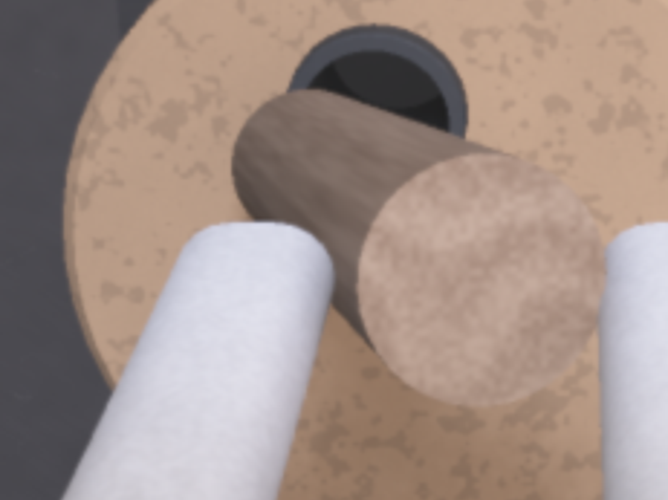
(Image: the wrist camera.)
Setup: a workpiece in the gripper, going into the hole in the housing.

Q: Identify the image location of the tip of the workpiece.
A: [308, 165]
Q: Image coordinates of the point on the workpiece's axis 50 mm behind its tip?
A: [372, 207]
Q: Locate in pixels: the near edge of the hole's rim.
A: [396, 54]
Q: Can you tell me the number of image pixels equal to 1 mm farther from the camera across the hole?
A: 6.9
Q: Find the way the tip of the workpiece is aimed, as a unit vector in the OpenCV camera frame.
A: [-0.27, -0.08, 0.96]
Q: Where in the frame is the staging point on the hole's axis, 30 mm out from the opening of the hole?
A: [350, 205]
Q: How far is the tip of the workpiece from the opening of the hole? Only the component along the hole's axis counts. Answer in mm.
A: 12.6 mm
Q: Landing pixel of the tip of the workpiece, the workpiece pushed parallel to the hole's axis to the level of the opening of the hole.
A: [320, 132]
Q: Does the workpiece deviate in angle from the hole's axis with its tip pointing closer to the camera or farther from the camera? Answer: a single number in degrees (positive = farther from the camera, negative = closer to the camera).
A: +19.9
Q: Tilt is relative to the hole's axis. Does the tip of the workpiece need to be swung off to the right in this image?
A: Yes.
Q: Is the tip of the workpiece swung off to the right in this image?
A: No.
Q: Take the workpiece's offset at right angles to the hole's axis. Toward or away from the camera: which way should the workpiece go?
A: Toward the camera
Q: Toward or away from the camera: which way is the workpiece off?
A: Away from the camera
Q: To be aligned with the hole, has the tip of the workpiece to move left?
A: no
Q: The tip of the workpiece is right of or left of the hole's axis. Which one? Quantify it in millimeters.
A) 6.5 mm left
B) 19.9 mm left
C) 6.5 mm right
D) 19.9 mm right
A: A
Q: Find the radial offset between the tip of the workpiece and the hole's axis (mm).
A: 7.5 mm
